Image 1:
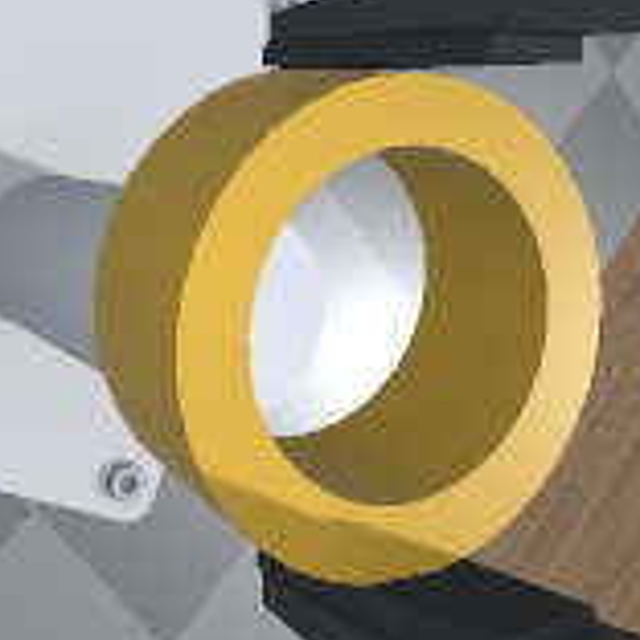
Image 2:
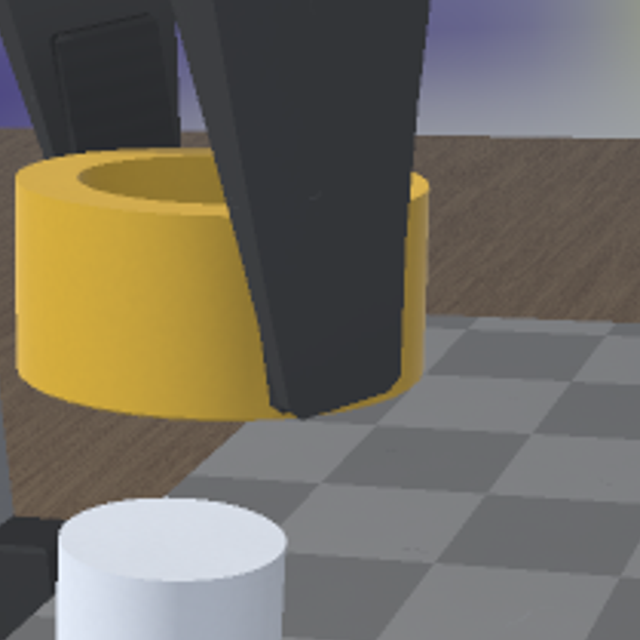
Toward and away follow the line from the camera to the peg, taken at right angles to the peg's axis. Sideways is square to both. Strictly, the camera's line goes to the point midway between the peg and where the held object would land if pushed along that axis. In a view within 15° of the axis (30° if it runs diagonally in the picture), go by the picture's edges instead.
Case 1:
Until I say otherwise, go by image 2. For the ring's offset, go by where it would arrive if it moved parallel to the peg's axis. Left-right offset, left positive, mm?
-4.0 mm

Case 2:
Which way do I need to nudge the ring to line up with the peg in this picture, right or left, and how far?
Left, 4.0 mm

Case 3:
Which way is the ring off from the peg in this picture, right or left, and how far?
Right, 4.0 mm

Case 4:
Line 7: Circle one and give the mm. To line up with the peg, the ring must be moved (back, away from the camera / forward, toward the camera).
Back, away from the camera, 4.3 mm

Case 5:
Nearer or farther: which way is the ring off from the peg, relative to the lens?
Nearer

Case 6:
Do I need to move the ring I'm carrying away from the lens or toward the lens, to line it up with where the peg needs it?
I need to move it away from the lens.

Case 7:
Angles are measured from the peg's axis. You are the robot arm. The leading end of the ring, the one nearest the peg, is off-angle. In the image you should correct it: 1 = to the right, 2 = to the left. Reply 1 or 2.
2

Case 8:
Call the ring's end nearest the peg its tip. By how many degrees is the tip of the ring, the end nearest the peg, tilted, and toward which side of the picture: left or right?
2° to the right

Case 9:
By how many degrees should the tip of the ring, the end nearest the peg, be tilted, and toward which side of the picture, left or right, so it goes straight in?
2° to the left

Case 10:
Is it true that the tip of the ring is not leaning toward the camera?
No

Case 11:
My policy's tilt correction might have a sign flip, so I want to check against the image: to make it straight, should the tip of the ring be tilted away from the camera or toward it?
The tip should be tilted away from the camera.
